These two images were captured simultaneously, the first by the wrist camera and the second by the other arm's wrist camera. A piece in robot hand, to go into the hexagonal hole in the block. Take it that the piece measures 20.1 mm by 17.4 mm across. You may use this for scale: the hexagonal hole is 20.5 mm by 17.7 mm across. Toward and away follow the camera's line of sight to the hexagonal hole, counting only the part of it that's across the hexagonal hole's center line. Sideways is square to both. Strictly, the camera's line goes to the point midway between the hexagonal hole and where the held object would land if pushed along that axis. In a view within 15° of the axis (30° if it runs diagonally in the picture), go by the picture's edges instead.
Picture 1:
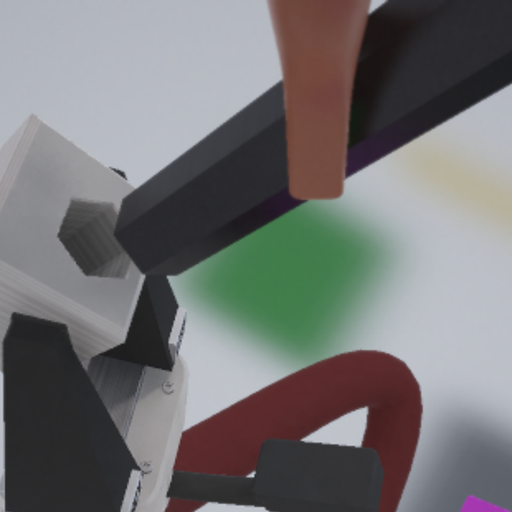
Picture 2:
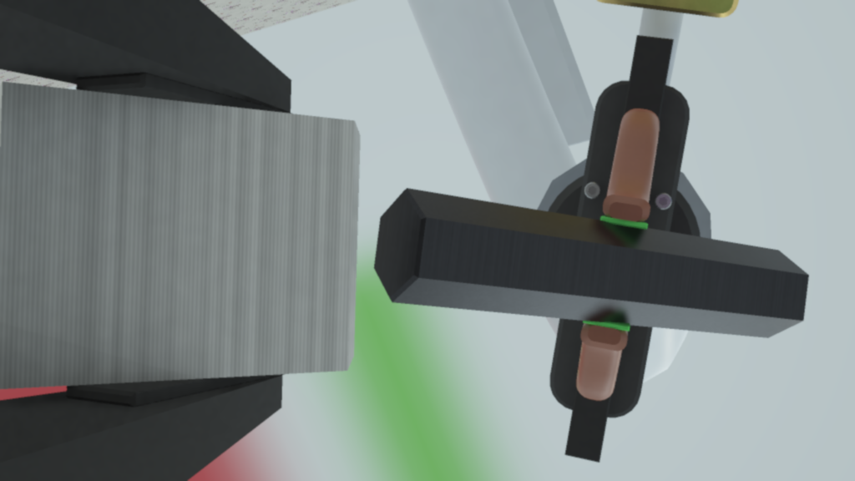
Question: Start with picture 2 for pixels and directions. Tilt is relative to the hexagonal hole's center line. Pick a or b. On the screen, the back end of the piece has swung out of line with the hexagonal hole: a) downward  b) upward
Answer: a
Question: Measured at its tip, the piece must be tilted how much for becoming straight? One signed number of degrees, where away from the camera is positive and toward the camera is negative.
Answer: -2°
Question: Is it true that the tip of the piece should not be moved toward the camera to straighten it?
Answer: No
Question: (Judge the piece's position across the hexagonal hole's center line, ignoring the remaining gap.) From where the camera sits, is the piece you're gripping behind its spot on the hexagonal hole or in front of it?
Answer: In front
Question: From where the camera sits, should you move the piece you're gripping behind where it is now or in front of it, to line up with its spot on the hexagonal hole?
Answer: Behind
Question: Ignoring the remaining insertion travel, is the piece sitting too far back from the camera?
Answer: No.
